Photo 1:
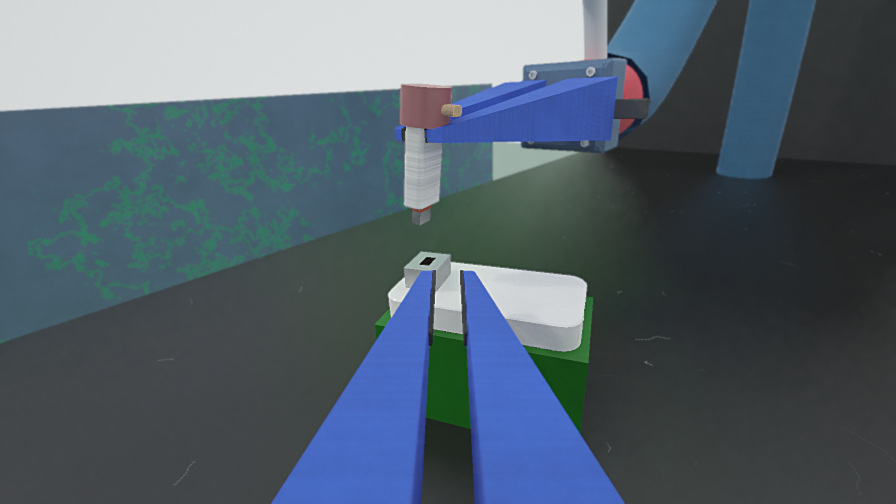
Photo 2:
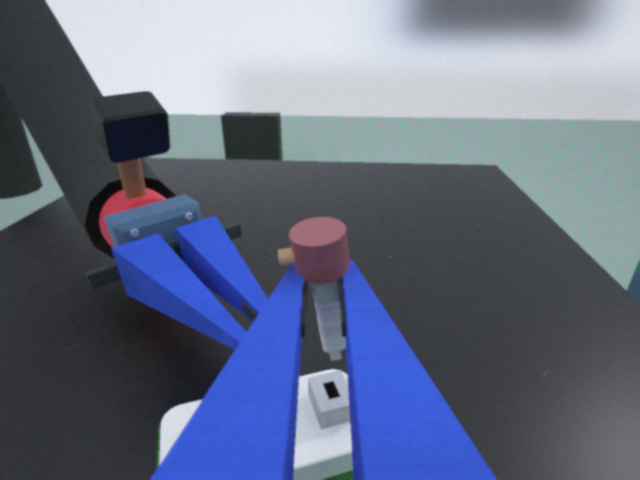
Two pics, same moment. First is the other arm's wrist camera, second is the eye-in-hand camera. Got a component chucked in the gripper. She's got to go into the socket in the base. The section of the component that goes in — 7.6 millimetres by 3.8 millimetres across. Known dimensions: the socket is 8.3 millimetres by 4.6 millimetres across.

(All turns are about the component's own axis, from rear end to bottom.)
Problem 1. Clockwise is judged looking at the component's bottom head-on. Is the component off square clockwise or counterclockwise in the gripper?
Clockwise
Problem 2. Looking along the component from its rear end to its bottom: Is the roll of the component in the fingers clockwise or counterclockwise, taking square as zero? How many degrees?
Counterclockwise, 8°
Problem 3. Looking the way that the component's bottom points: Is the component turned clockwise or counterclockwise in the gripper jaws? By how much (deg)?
Counterclockwise, 8°
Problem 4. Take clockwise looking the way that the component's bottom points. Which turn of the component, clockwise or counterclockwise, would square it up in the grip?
Clockwise
